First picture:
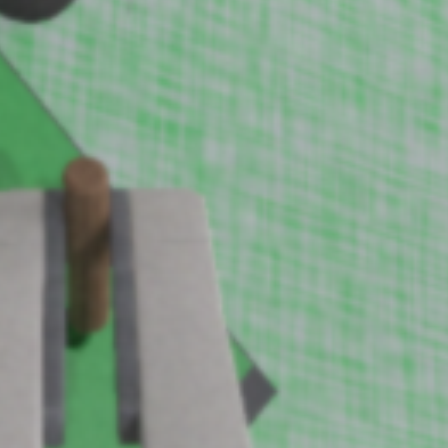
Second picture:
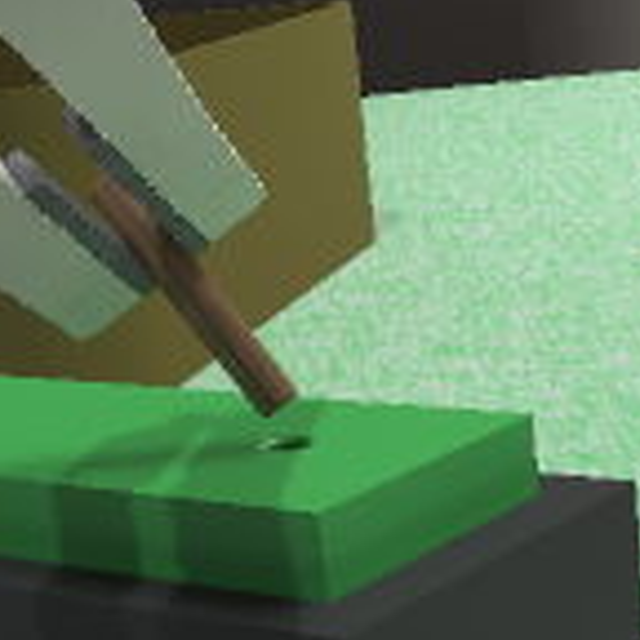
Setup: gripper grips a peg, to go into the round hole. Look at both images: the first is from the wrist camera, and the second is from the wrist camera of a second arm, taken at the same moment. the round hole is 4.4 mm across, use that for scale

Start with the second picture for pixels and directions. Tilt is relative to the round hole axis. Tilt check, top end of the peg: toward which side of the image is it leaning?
Left
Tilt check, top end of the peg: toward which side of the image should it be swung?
Right
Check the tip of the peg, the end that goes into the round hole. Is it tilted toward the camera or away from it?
Toward the camera
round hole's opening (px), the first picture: [71, 326]
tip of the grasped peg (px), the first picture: [88, 317]
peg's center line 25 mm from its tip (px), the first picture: [85, 181]
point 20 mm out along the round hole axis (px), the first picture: [180, 269]
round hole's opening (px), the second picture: [286, 443]
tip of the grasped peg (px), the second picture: [282, 406]
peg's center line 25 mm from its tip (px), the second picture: [112, 190]
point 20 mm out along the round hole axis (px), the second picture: [261, 227]
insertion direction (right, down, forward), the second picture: [0.10, 0.96, 0.27]
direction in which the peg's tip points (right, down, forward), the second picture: [0.61, 0.78, 0.10]
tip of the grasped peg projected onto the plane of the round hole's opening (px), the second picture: [286, 444]
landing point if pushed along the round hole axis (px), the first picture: [71, 326]
